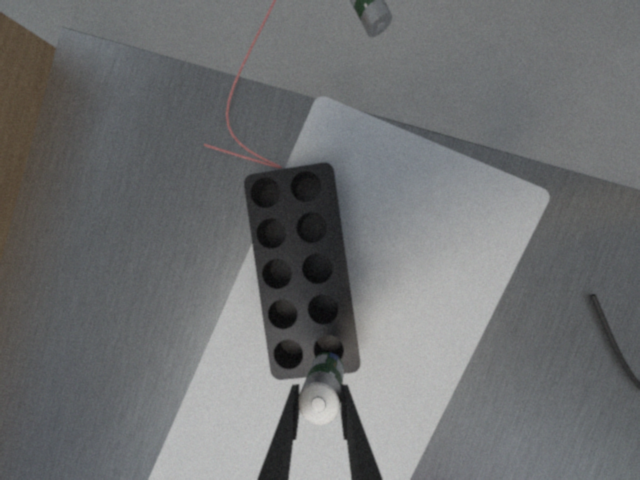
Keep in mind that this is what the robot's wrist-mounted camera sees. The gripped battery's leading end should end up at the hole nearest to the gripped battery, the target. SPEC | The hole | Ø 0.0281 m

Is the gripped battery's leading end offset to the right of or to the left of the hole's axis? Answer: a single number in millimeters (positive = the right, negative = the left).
1.1

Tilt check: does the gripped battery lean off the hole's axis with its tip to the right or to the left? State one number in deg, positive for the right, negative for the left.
4

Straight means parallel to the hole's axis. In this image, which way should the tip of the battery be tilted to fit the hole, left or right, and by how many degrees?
Left, 4 degrees

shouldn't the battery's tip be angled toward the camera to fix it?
yes

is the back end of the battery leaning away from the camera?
no
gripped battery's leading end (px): (327, 368)
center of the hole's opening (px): (328, 350)
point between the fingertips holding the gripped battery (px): (319, 397)
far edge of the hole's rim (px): (326, 365)
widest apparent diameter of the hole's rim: 31 px
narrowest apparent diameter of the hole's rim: 30 px
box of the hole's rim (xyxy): [313, 335, 343, 365]
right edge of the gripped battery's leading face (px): (344, 371)
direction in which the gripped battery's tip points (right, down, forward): [0.14, 0.02, 0.99]
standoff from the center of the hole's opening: 33.9 mm
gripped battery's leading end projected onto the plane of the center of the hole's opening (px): (329, 350)
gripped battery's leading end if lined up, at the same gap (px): (326, 368)
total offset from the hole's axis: 1.1 mm
